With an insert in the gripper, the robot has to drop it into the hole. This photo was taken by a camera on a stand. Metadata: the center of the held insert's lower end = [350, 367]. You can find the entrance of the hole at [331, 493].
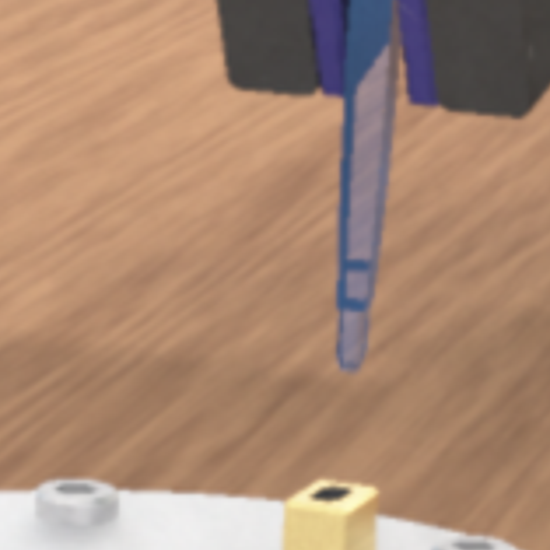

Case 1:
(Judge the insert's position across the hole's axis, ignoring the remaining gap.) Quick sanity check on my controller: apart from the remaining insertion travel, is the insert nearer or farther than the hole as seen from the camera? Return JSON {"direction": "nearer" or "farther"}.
{"direction": "farther"}
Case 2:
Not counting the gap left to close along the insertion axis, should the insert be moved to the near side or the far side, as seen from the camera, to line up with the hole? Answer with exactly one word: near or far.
near
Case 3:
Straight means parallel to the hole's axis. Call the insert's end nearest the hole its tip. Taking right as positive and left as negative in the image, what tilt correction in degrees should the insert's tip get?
2°
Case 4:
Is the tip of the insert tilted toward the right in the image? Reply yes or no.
no
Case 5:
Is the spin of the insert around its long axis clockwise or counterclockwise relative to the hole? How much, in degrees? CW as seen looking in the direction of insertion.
Hard to tell from this view: somewhere between 8 degrees clockwise and 21 degrees counterclockwise. I'd look again from closer, or from another side.
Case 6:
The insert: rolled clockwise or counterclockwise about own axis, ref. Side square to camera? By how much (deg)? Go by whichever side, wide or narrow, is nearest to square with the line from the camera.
Can't tell exactly from this view: somewhere between 34 degrees clockwise and 4 degrees clockwise. I'd look again from closer, or from another side.
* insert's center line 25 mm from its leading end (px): [375, 35]
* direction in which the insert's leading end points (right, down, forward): [-0.11, 0.92, 0.37]
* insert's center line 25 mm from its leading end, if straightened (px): [361, 33]
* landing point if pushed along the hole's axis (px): [347, 469]
